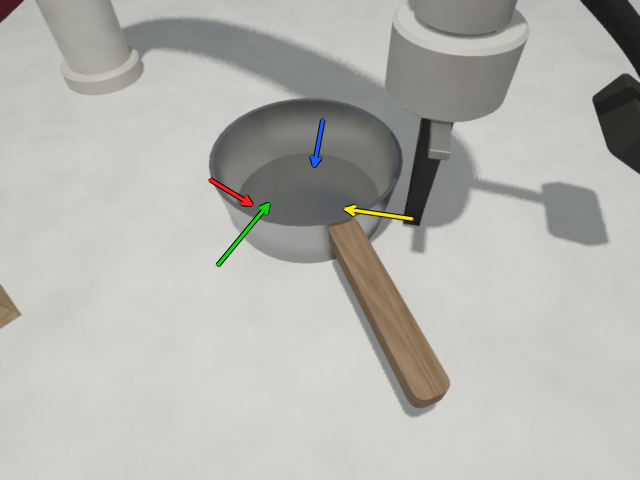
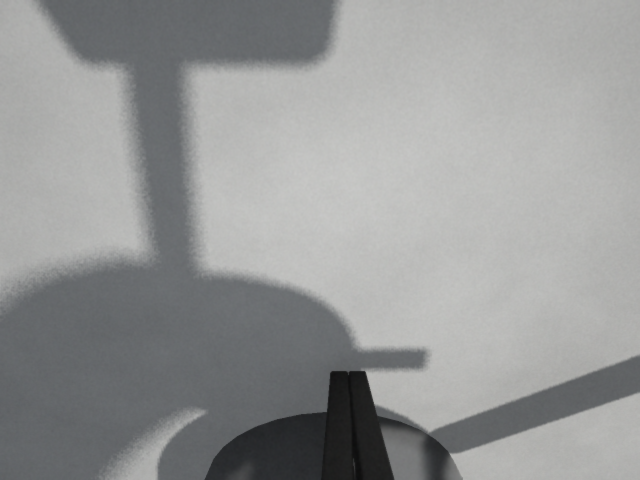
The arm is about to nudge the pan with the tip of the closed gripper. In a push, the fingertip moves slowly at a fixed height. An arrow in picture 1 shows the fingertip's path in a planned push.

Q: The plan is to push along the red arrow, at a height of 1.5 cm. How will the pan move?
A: It slides, and turns counterclockwise by about 10° (seen from above).
